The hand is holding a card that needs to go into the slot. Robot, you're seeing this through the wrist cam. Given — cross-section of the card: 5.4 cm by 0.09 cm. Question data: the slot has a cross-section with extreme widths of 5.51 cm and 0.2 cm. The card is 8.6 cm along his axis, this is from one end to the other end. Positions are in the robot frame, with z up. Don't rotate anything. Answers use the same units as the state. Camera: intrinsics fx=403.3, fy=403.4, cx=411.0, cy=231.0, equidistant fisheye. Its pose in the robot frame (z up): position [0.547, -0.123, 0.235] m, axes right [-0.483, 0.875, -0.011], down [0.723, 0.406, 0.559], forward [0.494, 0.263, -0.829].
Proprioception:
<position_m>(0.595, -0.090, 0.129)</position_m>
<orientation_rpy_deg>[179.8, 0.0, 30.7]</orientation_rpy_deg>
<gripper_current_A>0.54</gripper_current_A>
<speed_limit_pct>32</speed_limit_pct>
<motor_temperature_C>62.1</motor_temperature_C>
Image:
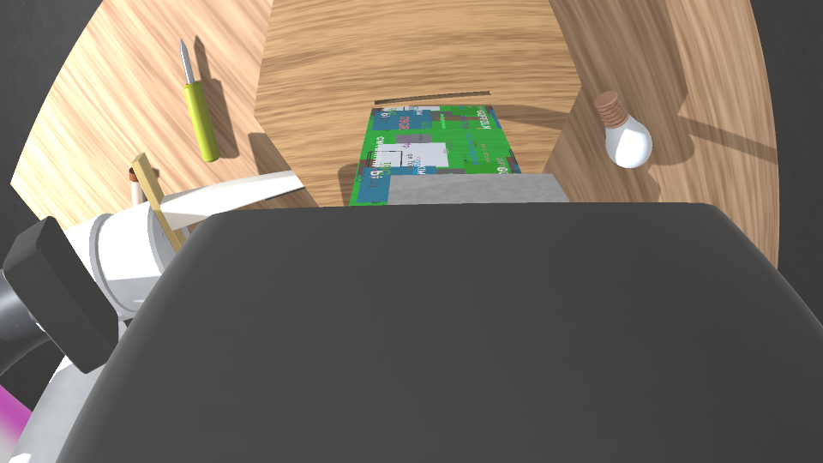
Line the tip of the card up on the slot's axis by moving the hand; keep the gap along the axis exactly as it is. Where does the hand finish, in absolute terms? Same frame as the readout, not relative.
(0.593, -0.090, 0.129)

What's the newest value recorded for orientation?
[179.8, 0.0, 30.7]
